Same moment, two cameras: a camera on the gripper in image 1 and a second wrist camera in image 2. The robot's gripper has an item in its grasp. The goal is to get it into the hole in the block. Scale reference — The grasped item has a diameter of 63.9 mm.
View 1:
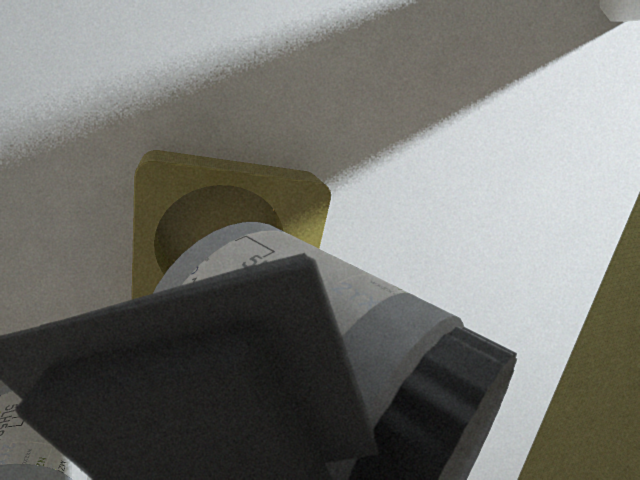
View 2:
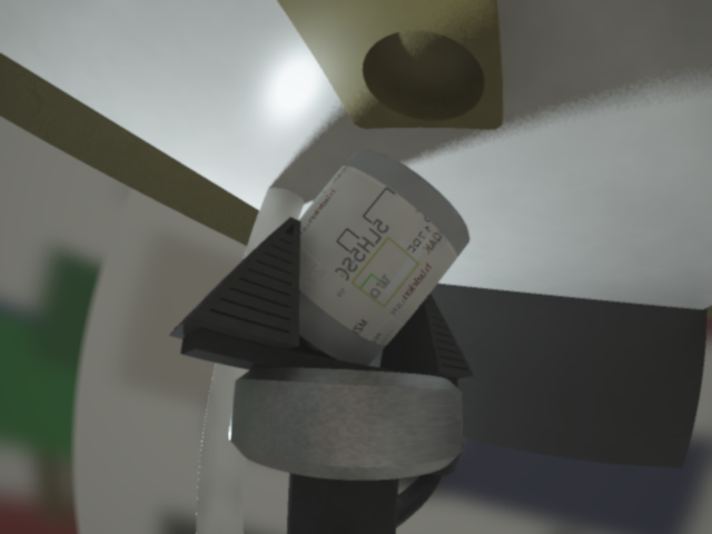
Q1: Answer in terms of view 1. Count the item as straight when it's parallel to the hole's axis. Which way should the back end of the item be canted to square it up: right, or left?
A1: It should be canted left.

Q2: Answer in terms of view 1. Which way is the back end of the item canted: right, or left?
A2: It's canted right.

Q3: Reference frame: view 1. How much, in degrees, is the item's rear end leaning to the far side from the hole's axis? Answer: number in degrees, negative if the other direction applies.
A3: 5

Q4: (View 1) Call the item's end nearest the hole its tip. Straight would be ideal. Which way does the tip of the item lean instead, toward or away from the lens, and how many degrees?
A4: Toward the lens, 5°

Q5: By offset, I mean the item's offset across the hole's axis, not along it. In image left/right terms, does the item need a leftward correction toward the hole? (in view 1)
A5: No

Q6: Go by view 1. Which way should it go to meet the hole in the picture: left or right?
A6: Right

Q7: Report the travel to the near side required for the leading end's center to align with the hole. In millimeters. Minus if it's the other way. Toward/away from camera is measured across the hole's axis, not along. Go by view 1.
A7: -9.2

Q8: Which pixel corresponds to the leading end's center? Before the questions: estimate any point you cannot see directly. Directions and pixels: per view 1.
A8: (230, 306)

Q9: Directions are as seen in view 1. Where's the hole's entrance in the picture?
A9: (222, 246)

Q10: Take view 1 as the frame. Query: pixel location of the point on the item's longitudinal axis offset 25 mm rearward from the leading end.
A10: (277, 342)

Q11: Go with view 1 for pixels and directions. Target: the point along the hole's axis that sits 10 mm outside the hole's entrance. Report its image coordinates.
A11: (224, 254)

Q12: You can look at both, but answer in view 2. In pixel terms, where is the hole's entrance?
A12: (422, 80)

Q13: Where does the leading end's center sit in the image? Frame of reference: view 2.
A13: (413, 195)

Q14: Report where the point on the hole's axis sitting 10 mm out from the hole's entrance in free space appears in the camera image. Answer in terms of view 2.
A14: (420, 92)

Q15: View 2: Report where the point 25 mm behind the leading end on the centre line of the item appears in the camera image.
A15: (378, 239)

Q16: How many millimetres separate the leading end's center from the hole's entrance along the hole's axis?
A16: 68.1 mm

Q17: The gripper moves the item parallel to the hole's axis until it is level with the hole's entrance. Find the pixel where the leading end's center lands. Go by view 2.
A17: (432, 91)

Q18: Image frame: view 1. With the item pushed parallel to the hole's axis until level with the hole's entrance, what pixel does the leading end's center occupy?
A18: (217, 230)

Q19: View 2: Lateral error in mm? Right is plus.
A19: 6.3 mm

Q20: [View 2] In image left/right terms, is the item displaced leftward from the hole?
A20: No

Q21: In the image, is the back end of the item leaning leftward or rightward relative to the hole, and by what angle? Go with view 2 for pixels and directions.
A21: Leftward, 26°

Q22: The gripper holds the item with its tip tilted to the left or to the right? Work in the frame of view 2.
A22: The tip is tilted to the right.
